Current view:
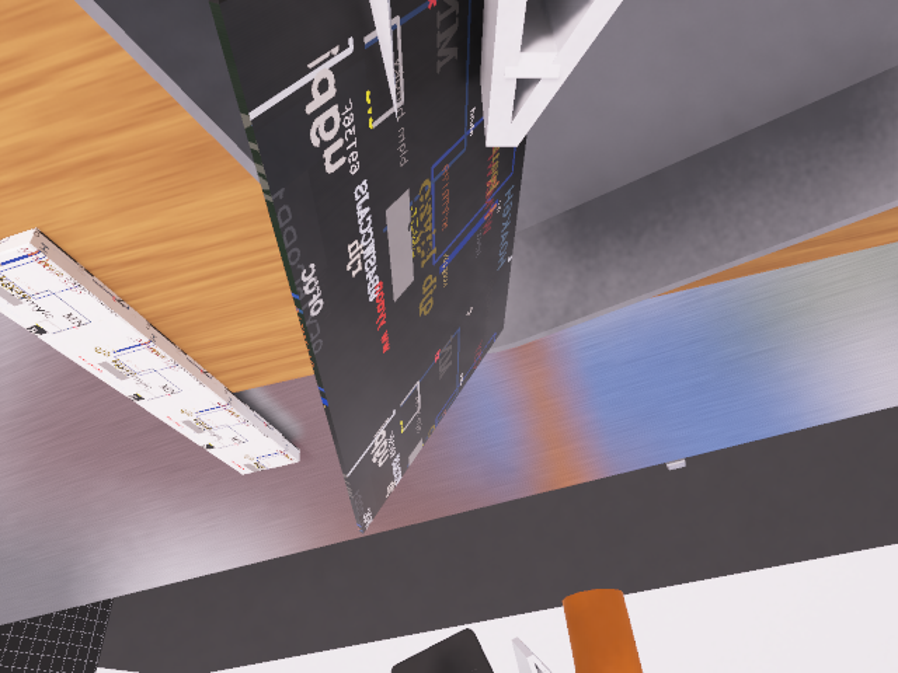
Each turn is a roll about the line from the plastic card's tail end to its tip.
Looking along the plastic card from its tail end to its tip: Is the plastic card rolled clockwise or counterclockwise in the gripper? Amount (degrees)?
Clockwise, 30.4 degrees

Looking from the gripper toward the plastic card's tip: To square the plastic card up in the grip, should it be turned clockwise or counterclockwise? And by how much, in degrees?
Counterclockwise, 30.4 degrees
